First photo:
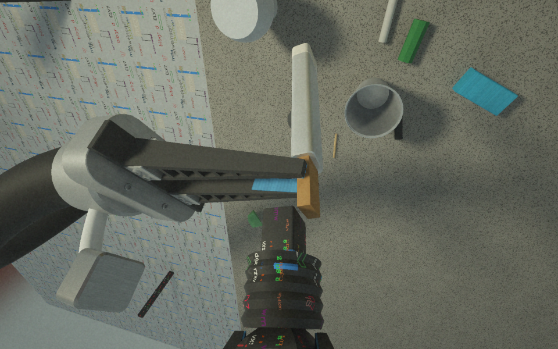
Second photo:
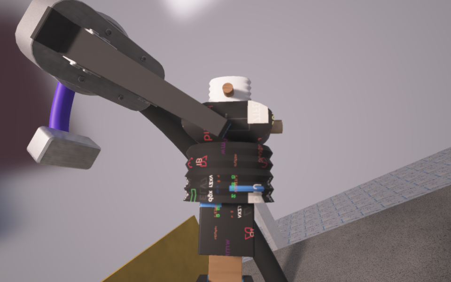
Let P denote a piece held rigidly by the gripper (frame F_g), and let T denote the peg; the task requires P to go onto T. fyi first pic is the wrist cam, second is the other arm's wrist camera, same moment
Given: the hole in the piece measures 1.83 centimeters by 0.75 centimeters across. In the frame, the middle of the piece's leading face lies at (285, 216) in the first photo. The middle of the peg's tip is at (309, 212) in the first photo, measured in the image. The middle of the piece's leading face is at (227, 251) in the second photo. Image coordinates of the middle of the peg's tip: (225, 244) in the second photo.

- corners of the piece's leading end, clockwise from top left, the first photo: (262, 208), (293, 205), (305, 224), (279, 226)
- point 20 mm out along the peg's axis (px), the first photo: (310, 250)
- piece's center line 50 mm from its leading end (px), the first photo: (283, 321)
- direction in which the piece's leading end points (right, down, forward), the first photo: [0.02, -0.86, 0.51]
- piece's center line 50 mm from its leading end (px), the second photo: (229, 153)
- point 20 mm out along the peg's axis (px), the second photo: (226, 207)
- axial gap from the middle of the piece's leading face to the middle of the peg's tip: 0.1 mm
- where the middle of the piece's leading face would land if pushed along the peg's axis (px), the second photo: (227, 251)
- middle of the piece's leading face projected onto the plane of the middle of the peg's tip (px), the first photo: (285, 216)
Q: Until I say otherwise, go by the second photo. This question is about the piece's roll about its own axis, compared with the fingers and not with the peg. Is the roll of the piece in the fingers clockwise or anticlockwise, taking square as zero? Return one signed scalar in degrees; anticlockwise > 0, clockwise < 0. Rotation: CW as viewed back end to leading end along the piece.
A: 16
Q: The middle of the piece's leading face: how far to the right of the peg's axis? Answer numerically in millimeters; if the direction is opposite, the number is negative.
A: 1.0
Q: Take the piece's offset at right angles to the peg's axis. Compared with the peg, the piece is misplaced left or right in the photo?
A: Right
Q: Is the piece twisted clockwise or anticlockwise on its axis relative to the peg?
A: clockwise
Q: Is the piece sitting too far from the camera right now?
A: No
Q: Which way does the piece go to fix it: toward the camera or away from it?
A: Away from the camera, 13.8 mm.
